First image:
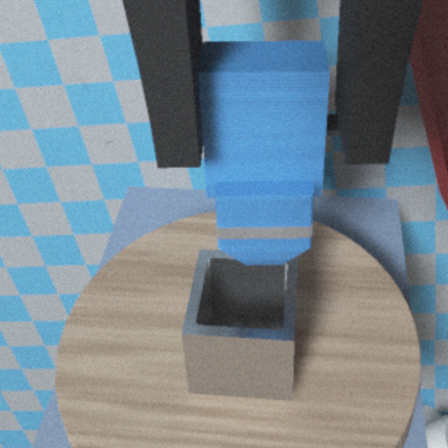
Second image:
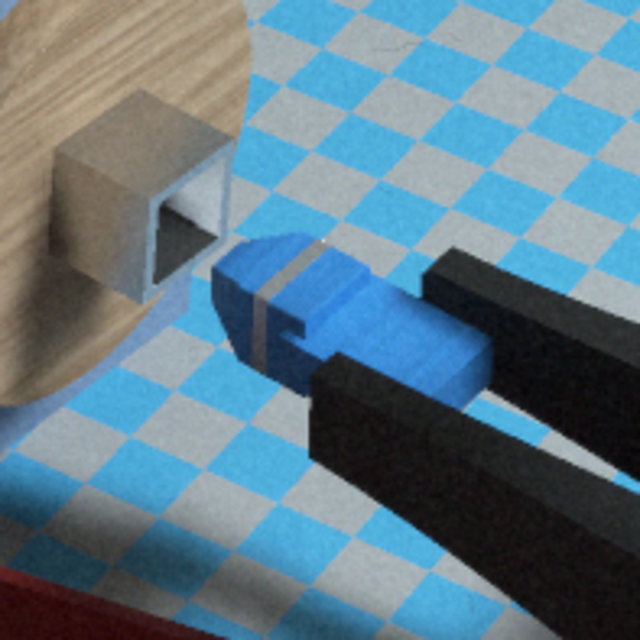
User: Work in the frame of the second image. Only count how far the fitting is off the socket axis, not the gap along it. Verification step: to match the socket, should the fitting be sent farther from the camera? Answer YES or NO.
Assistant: YES
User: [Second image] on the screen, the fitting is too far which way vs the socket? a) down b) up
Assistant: a
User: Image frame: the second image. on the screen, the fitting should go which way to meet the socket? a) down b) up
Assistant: b
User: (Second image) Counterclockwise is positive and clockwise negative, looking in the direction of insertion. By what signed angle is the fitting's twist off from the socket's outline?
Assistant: +6°
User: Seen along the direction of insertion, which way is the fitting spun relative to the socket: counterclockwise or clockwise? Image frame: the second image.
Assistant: It's spun counterclockwise.
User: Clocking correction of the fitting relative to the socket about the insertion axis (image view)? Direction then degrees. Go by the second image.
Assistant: CW 6 deg
